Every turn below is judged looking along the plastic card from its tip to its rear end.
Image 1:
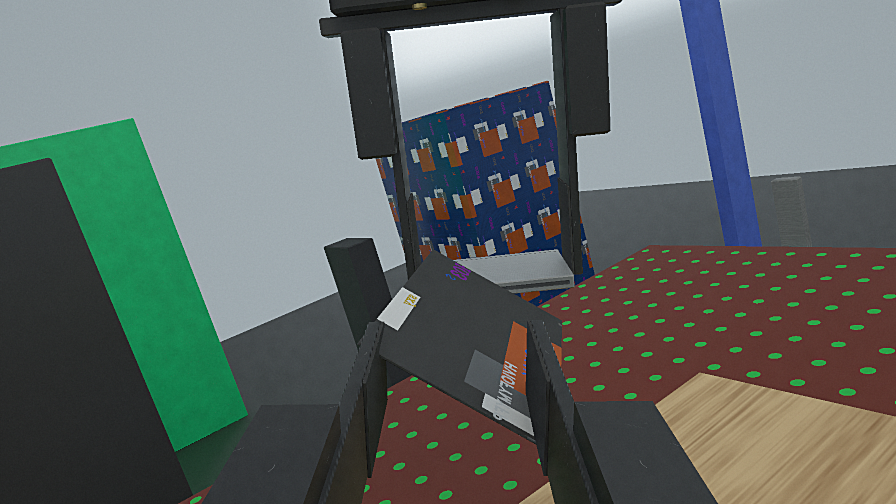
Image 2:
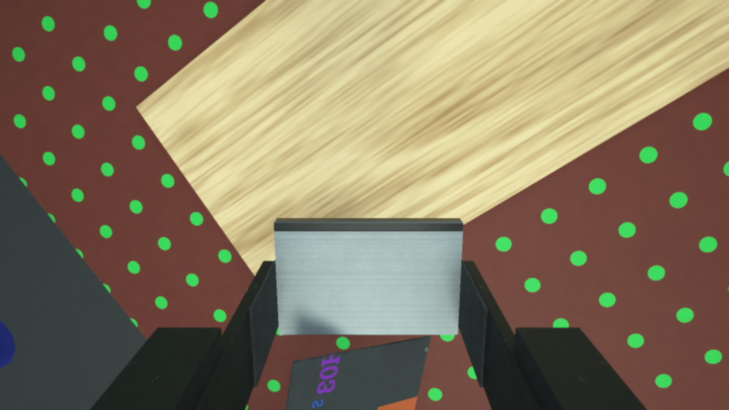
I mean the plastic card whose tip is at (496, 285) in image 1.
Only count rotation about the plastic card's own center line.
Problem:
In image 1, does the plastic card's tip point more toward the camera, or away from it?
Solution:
away

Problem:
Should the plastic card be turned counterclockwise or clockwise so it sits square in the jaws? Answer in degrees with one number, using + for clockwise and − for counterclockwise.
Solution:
28
